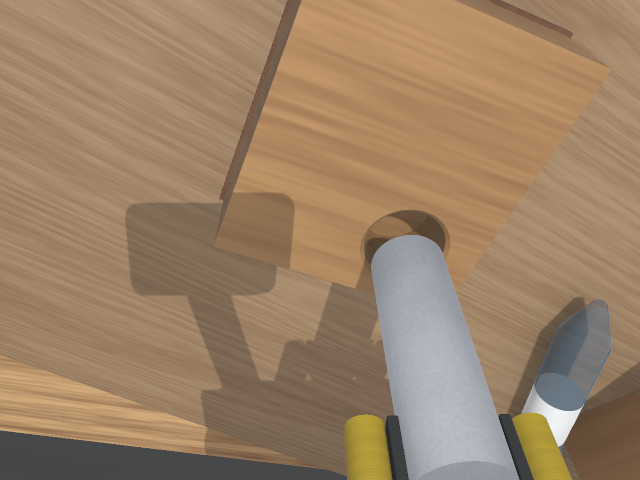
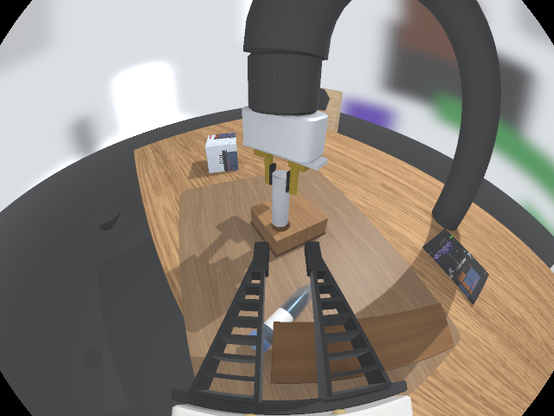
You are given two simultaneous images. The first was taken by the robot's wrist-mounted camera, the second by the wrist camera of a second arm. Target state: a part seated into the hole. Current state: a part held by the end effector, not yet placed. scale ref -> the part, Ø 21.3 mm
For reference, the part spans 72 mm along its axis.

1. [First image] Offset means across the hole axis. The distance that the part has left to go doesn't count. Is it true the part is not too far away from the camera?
No
